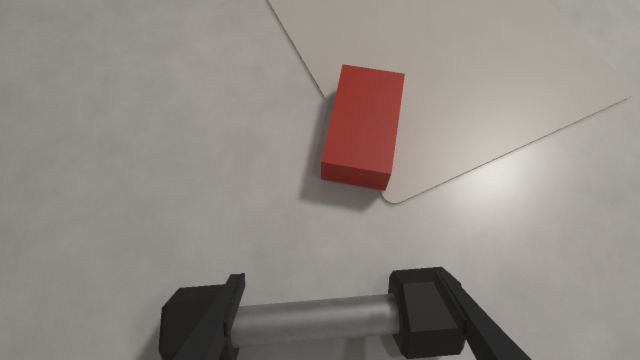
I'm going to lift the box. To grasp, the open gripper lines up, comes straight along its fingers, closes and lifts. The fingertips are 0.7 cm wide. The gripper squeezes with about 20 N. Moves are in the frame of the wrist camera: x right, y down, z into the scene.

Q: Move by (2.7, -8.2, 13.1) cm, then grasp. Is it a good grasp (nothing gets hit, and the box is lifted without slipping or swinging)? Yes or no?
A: Yes

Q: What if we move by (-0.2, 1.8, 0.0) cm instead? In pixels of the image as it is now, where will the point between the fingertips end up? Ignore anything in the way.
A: (336, 319)

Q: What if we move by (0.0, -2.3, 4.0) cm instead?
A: (336, 218)

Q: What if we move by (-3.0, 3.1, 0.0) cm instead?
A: (271, 350)

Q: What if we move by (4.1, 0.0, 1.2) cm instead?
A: (427, 272)

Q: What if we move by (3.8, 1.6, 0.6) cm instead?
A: (423, 309)
